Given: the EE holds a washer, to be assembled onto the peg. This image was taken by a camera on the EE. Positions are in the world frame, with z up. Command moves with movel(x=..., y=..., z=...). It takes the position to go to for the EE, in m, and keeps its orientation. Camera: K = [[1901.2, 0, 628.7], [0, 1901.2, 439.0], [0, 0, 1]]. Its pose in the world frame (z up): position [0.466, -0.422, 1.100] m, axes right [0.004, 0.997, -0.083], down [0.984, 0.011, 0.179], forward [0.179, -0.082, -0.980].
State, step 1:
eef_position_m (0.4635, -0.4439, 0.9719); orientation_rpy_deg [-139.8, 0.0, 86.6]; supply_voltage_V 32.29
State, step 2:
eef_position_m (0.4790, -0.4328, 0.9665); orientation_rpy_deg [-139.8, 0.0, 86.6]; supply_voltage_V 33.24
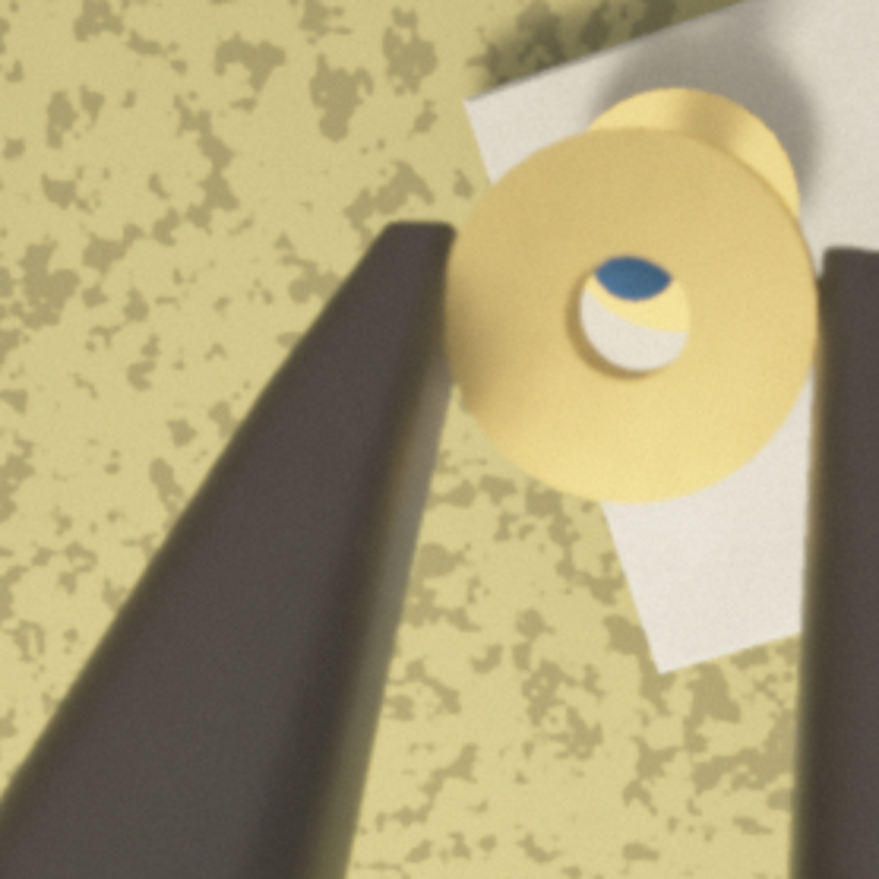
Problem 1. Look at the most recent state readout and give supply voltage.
33.24 V
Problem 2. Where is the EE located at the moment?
(0.4790, -0.4328, 0.9665)
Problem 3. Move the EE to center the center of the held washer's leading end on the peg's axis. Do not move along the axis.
movel(x=0.4762, y=-0.4341, z=0.9665)
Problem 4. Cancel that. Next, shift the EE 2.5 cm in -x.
movel(x=0.4540, y=-0.4328, z=0.9665)
